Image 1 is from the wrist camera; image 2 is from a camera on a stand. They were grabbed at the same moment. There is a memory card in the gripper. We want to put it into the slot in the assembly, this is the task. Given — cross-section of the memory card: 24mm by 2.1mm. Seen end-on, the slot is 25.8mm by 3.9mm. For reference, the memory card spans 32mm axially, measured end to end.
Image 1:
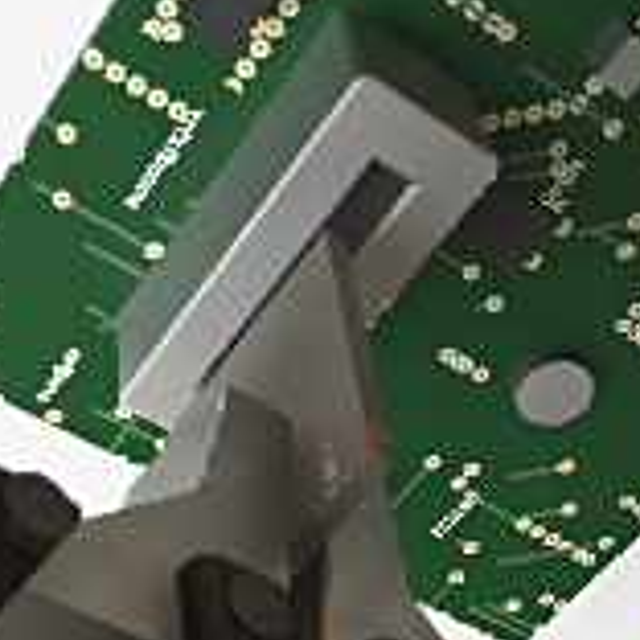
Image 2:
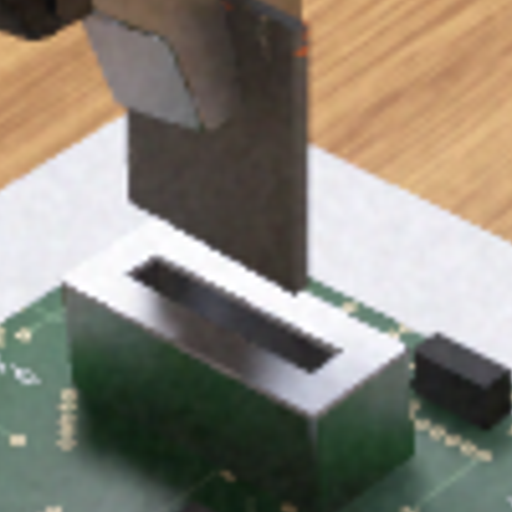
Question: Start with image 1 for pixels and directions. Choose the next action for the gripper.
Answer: Swing the memory card's back end 4 deg farther from the camera, pivoting on its leading end. Move the memory card 5.1 mm right and 1.3 mm closer to the camera. Then slide it straight in.
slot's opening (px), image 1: [301, 292]
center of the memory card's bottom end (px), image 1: [249, 345]
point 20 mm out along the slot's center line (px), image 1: [328, 431]
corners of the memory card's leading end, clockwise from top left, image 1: [324, 228], [345, 241], [181, 451], [161, 440]
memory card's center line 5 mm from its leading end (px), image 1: [253, 376]
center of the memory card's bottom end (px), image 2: [217, 246]
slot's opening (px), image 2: [232, 312]
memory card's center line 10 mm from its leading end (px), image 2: [215, 166]
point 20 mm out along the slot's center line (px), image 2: [216, 152]
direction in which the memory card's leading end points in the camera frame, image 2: [-0.07, 0.80, 0.59]
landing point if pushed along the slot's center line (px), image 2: [220, 283]
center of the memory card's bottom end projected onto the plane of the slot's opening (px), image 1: [245, 314]
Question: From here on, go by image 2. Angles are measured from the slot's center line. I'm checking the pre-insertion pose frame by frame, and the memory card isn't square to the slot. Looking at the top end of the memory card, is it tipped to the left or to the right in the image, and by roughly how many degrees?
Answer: To the right, about 4°
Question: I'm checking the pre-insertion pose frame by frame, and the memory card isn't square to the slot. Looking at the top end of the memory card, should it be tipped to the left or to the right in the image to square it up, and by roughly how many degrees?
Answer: To the left, about 4°
